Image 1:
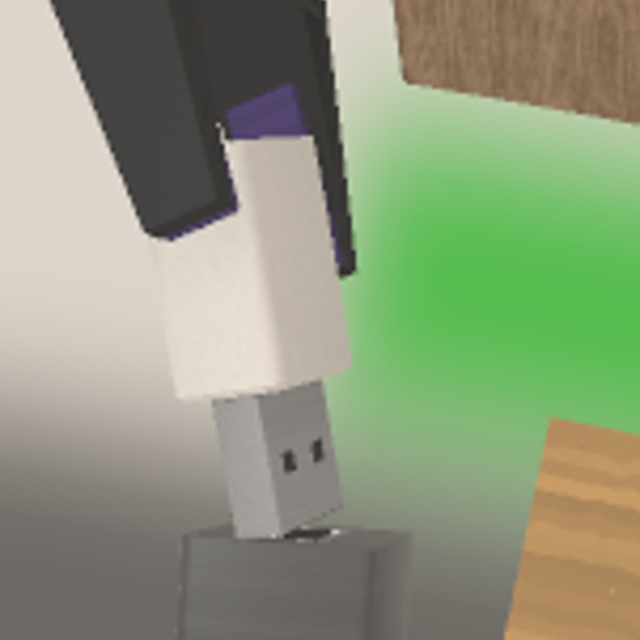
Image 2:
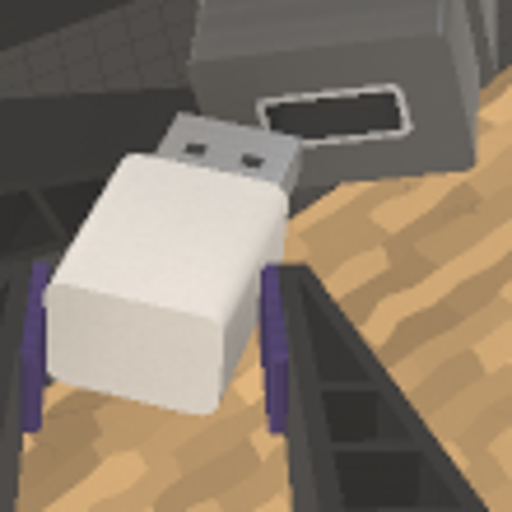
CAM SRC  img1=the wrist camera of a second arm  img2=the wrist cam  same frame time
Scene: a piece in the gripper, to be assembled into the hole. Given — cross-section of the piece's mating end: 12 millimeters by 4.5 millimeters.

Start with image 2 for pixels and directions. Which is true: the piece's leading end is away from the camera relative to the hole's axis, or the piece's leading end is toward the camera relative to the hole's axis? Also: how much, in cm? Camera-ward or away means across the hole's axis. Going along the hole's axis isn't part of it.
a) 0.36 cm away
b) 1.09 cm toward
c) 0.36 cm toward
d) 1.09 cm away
a
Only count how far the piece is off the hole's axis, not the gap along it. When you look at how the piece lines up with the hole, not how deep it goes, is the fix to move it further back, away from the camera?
No
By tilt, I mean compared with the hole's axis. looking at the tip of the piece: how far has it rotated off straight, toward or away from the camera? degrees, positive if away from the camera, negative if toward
+9°
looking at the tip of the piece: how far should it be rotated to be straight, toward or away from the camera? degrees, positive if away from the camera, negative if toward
-9°
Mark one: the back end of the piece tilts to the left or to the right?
left
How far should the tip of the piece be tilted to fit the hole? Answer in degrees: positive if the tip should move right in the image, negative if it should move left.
-10°
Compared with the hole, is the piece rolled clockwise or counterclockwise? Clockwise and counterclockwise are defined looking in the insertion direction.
Clockwise
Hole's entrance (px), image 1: (304,533)
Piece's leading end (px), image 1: (291,524)
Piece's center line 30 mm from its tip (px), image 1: (231,177)
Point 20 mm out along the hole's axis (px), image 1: (316,313)
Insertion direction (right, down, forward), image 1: [-0.05, 0.99, 0.13]
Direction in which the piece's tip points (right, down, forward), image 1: [0.17, 0.97, 0.19]
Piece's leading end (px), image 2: (239,143)
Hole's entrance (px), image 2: (333,117)
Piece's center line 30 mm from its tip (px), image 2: (140,332)
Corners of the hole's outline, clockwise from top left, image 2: (262,104), (394,89), (404,129), (274,143)
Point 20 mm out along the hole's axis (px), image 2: (316,271)
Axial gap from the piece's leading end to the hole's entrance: 0.14 cm
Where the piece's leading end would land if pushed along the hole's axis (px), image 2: (240,133)
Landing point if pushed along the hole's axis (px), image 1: (290,540)
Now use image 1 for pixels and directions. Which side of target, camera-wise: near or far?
Near.
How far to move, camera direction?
9.1 mm away from the camera.
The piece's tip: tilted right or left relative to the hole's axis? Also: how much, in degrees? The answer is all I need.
Right, 13 deg
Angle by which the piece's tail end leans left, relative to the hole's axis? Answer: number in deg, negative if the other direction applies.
13
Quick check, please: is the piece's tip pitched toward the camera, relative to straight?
No
